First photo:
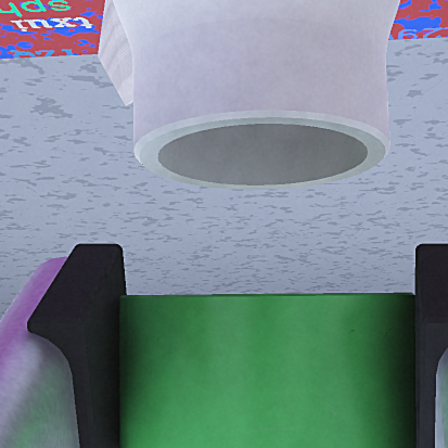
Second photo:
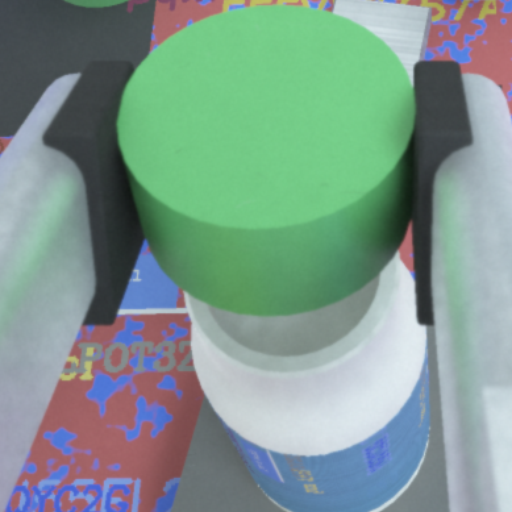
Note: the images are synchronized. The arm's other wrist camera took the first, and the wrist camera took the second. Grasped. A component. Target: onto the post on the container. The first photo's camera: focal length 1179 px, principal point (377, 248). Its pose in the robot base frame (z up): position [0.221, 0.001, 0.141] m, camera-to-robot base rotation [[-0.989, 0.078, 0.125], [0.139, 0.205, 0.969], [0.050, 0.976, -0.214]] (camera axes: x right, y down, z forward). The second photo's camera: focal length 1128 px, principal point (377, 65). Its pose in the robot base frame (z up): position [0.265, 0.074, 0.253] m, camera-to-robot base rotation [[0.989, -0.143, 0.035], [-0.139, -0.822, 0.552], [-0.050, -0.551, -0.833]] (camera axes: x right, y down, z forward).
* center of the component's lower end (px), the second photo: (278, 199)
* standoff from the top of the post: 17.4 mm
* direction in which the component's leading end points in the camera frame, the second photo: [0.01, 0.69, 0.73]
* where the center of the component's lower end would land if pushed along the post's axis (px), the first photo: (265, 163)
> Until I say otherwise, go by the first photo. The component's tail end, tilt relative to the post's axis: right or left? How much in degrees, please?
1° left
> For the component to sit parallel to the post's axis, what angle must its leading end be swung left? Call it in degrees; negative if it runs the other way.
+1
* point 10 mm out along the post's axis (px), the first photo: (266, 232)
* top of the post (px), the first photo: (263, 157)
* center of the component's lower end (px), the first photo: (269, 294)
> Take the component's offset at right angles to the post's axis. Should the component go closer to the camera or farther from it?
Closer
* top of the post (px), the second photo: (291, 269)
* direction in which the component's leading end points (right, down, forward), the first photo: [-0.01, -1.00, 0.04]
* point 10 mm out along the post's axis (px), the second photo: (283, 240)
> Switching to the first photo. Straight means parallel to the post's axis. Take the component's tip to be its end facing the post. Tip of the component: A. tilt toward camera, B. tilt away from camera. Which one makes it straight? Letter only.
B
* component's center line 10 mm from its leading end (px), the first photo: (269, 372)
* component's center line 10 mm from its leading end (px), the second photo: (272, 153)
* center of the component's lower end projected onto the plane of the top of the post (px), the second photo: (292, 251)
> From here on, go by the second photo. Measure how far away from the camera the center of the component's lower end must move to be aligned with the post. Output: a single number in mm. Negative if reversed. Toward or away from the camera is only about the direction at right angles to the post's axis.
-2.7
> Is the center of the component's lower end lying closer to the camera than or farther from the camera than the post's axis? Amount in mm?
2.7 mm farther
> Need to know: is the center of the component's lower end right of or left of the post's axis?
right
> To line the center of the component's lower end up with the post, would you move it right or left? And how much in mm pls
0.9 mm left
